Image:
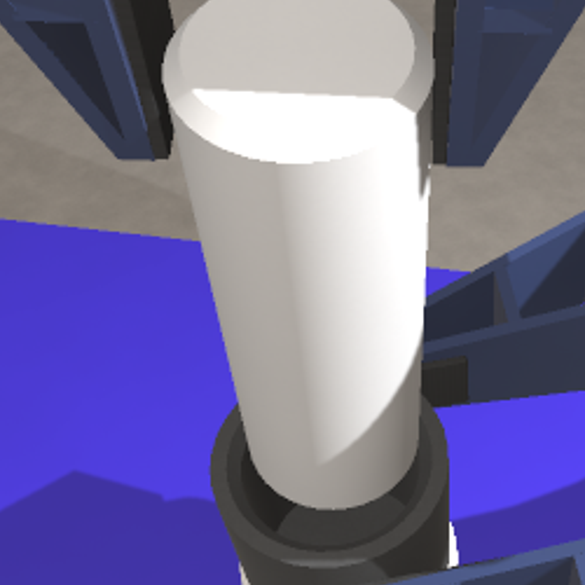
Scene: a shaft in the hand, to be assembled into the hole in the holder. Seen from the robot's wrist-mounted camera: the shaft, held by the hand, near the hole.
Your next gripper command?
Swing the shaft's tail end 2.6 degrees left, pivoting on its tip. Move the shaft 1.4 mm left and 2.1 mm to the near side. Then push it straight in.
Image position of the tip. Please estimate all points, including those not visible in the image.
[334, 440]
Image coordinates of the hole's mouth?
[329, 458]
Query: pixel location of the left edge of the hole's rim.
[239, 475]
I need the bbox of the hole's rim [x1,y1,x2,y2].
[239, 383, 419, 540]
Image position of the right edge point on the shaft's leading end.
[404, 428]
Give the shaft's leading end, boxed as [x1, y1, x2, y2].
[262, 380, 405, 503]
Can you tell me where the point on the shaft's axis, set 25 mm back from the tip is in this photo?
[326, 350]
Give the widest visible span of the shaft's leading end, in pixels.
144
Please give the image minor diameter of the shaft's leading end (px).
122
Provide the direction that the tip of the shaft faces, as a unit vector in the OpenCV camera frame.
[-0.03, 0.49, 0.87]
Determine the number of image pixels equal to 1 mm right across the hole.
6.2
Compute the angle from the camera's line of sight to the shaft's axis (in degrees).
30.7
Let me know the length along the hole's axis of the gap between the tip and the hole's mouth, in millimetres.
2.0
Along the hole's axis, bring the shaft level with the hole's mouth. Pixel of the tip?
[335, 446]
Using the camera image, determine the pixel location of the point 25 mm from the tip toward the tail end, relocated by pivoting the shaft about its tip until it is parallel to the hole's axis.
[317, 348]
